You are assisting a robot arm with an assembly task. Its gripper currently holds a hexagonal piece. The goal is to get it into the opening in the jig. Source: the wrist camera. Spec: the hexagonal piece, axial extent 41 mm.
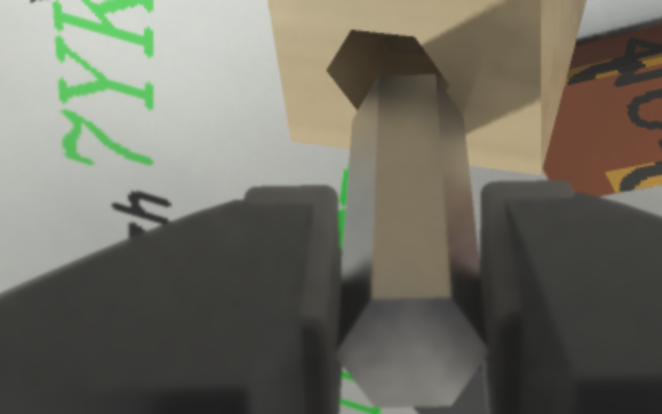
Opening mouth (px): [387, 77]
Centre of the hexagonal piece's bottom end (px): [408, 118]
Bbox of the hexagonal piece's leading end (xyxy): [355, 74, 460, 161]
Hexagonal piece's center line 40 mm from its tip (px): [412, 348]
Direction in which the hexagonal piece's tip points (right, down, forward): [-0.03, -0.41, 0.91]
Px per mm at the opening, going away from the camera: 6.7
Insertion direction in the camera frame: [0.24, -0.60, 0.76]
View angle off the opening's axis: 43°
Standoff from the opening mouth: 2.3 mm
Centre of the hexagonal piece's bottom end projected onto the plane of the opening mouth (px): [413, 105]

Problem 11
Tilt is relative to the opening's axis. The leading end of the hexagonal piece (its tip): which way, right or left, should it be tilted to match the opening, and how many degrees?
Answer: Right, 10°

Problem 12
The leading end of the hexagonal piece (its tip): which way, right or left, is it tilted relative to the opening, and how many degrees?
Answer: Left, 10°

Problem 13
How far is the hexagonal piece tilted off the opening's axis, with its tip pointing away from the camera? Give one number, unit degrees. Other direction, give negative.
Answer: 19

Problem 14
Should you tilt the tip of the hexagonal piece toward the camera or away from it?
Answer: toward

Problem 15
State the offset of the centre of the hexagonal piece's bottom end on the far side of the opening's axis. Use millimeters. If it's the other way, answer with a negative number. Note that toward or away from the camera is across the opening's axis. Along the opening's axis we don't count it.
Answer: 2.3

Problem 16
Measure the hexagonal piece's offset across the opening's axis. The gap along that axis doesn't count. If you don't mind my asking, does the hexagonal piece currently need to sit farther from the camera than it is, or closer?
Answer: closer
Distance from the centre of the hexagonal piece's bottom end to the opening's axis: 4.5 mm
